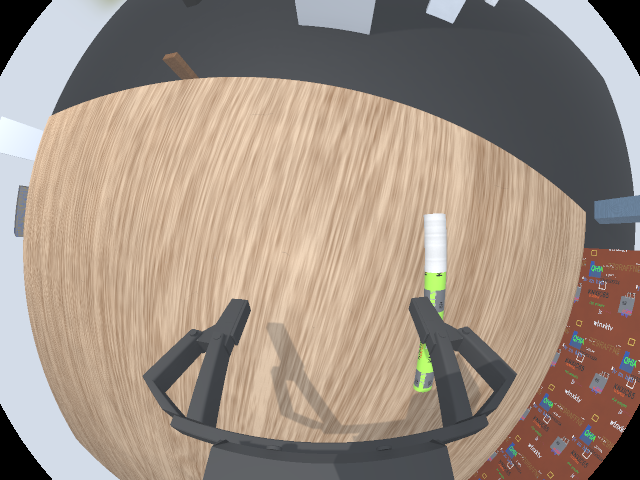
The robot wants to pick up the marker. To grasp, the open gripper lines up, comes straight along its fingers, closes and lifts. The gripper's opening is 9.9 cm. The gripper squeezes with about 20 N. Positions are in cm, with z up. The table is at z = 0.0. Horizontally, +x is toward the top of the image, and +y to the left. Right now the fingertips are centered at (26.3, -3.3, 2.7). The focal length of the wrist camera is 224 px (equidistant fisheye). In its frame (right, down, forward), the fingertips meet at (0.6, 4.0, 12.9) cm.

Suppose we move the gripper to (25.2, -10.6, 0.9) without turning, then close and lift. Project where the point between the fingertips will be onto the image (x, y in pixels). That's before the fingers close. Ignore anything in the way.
(428, 310)

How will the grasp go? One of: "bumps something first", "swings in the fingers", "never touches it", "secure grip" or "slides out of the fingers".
secure grip

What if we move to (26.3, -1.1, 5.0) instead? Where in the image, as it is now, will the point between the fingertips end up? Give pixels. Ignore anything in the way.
(285, 320)

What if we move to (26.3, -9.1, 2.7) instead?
(420, 303)

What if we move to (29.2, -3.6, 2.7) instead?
(334, 257)
